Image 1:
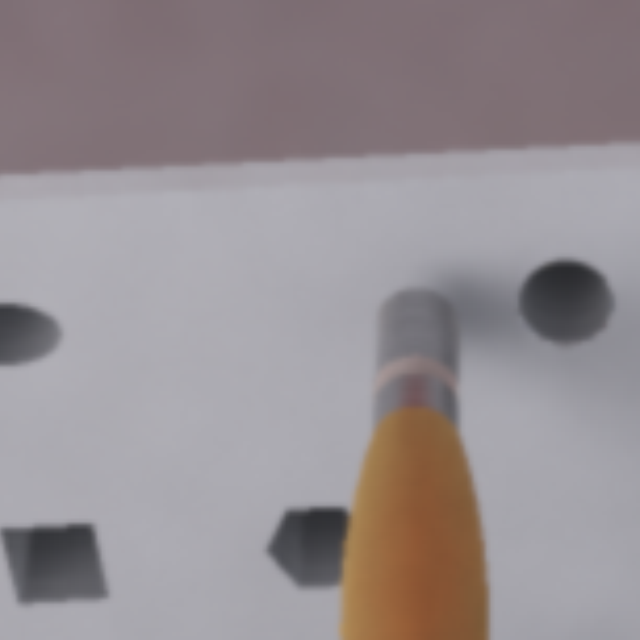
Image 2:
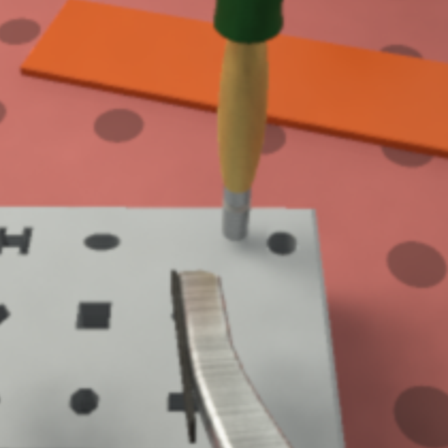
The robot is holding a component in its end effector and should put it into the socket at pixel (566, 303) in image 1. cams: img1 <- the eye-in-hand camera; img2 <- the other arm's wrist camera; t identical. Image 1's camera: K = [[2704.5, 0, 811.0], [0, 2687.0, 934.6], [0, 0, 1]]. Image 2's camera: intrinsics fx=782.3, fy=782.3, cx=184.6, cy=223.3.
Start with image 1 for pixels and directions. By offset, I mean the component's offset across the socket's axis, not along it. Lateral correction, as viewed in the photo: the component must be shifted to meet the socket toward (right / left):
Right
